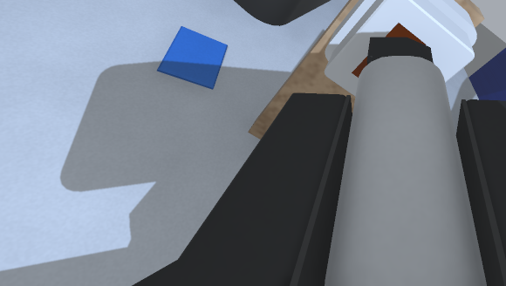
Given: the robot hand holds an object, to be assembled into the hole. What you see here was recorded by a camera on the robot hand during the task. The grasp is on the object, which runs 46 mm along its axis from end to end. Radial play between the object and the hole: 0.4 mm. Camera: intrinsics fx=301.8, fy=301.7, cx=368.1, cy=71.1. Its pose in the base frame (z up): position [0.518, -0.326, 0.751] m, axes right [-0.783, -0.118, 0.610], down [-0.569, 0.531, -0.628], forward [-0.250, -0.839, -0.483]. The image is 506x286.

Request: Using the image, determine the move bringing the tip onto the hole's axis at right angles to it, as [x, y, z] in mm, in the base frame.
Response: [-0.1, 0.0, -1.8]
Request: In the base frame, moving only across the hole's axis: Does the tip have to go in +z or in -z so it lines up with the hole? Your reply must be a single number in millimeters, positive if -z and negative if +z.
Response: 1.8
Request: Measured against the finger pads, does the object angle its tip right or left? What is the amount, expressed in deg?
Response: 2° left
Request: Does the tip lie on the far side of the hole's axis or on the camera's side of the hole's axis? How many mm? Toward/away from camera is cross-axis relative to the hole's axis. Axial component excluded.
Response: 1.5 mm to the camera's side
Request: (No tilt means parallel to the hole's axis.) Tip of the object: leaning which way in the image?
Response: Left
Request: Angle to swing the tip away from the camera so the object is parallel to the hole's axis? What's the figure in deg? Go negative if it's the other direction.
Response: 4
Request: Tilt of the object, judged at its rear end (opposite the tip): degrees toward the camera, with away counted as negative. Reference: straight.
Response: -4°
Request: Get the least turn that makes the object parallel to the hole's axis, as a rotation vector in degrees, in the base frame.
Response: [2, 0, -5]
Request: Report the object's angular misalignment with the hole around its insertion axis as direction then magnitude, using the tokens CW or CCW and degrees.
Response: CCW 40
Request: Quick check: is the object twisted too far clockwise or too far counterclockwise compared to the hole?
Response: counterclockwise
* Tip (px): (400, 69)
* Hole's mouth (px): (395, 65)
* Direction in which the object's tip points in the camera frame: [0.07, -0.59, 0.80]
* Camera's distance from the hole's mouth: 6.7 cm
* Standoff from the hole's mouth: 3.7 mm
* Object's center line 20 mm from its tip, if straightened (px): (395, 138)
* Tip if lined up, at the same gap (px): (394, 74)
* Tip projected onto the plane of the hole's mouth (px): (400, 60)
